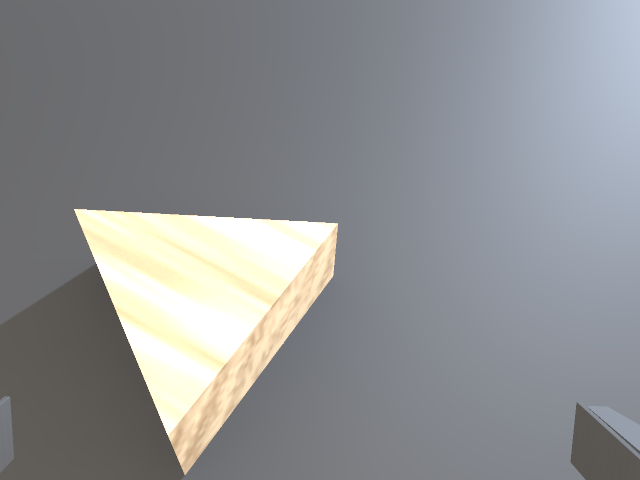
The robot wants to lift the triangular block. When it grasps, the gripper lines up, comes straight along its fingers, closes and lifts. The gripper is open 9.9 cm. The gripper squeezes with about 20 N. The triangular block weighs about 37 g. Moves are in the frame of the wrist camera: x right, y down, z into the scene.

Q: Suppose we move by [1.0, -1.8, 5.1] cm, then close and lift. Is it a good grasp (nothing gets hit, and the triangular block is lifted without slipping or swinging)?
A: No.

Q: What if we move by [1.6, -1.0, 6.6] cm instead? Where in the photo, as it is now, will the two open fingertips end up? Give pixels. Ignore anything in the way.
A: [191, 316] and [525, 321]

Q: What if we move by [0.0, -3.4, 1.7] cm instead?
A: [60, 231] and [535, 241]

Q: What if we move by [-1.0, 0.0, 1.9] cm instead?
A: [15, 396] and [486, 401]
